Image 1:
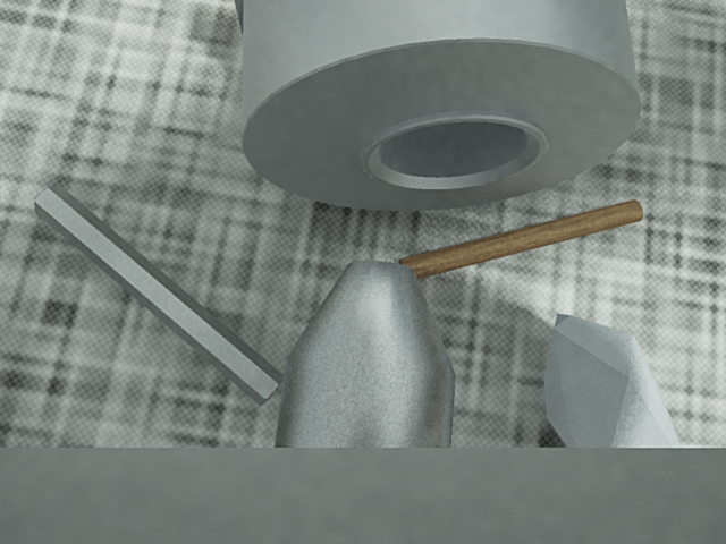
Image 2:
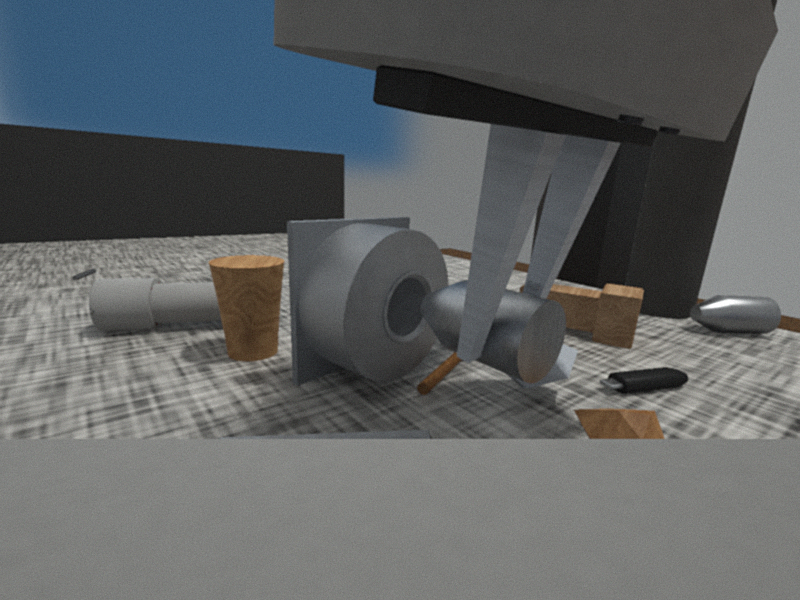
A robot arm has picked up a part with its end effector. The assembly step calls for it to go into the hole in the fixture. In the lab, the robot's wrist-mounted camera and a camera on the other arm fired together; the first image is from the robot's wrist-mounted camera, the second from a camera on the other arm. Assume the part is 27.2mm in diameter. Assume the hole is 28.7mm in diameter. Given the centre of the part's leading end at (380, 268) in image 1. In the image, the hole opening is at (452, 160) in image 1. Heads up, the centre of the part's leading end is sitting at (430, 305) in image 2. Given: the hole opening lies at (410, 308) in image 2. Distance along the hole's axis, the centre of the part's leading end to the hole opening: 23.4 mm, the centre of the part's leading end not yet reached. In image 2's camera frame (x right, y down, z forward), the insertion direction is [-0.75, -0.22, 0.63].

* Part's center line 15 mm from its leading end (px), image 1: (371, 358)
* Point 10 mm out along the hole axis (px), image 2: (427, 313)
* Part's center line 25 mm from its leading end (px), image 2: (479, 321)
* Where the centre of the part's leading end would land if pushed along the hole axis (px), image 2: (388, 293)
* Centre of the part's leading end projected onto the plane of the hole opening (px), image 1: (376, 139)
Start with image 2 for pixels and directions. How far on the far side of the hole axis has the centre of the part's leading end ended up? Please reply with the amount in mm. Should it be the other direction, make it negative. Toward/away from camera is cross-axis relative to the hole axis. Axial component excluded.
-18.1
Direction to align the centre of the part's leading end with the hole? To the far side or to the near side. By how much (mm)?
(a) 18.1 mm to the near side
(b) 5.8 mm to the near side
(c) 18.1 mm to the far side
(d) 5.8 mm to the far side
c
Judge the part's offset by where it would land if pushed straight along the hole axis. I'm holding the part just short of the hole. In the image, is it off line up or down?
up
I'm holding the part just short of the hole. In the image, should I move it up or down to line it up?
down
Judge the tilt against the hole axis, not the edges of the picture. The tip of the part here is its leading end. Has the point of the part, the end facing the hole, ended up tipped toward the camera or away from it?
Away from it
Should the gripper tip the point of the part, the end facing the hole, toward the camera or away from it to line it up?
Toward the camera
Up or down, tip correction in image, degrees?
Down 2°
